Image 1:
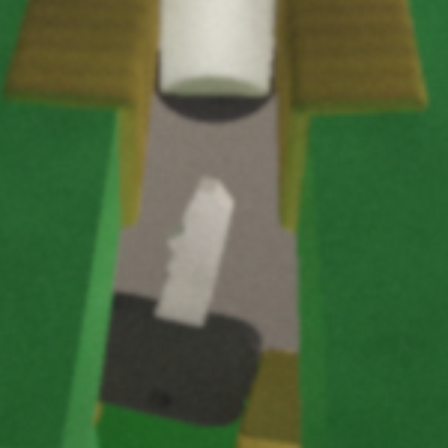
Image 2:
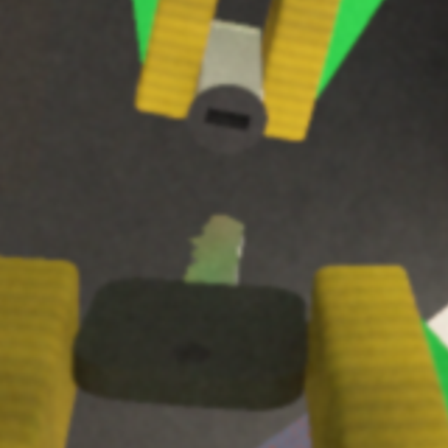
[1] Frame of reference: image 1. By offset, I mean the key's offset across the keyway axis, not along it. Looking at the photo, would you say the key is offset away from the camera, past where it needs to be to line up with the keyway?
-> Yes

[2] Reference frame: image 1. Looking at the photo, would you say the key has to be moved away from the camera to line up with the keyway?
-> No

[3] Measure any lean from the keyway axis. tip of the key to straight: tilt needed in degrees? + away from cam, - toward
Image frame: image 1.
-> -17°

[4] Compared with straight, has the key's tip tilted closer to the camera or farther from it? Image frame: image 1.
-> Farther from the camera.

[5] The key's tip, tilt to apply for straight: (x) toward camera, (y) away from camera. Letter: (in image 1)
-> x

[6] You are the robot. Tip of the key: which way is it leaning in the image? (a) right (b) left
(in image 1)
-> a
